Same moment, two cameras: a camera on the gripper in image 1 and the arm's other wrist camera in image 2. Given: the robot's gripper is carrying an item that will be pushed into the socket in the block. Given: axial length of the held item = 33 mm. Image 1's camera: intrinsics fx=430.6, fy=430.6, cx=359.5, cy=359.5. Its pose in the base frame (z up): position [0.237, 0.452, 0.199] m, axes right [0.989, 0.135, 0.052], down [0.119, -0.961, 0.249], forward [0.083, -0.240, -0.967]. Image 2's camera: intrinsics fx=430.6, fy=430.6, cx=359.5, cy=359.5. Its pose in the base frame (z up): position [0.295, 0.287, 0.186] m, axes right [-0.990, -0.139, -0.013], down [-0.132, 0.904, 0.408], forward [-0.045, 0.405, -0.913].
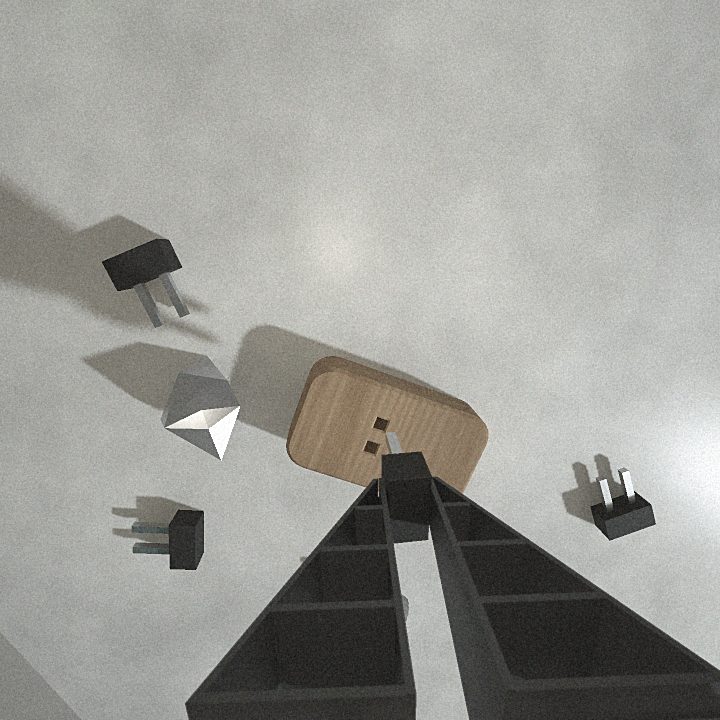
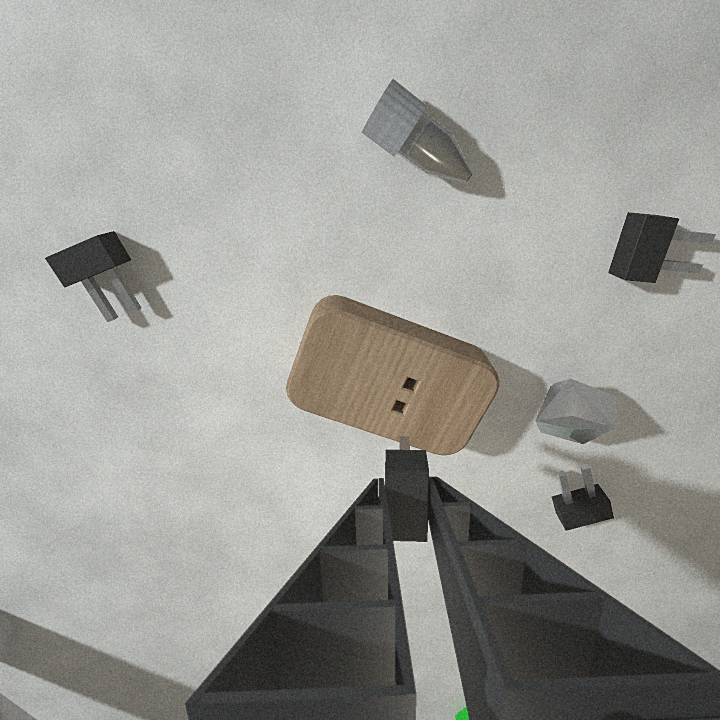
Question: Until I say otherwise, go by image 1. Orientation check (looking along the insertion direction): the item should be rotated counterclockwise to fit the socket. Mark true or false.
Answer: False

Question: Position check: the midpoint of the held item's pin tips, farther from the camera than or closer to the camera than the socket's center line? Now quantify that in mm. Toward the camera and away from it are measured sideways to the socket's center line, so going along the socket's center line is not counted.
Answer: 7.5 mm closer

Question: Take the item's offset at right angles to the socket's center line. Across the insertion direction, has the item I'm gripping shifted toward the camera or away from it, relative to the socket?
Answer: It has shifted toward the camera.

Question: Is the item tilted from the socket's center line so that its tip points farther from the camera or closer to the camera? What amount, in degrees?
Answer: 9° closer

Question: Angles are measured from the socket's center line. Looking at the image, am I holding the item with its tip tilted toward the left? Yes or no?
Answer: Yes

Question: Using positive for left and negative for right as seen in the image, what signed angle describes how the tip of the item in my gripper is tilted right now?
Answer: 2°
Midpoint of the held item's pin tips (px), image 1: x=390, y=449
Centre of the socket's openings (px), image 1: x=375, y=436
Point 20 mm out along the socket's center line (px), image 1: x=380, y=457
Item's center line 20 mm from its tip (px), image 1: x=401, y=484
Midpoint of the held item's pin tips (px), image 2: x=404, y=455
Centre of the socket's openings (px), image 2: x=405, y=396
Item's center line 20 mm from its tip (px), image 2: x=405, y=484
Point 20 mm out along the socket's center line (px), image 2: x=409, y=421
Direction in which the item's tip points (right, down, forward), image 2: [0.07, -0.27, 0.96]
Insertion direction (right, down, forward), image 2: [0.01, -0.41, 0.91]
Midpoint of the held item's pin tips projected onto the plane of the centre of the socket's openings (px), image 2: x=398, y=413
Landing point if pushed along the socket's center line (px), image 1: x=382, y=418

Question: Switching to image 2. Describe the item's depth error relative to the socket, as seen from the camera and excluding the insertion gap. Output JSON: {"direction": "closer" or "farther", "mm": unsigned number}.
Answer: {"direction": "farther", "mm": 7.7}

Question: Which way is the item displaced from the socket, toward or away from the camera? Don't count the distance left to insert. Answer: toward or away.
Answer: away

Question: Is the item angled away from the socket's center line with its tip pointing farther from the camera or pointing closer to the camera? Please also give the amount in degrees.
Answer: 9° farther
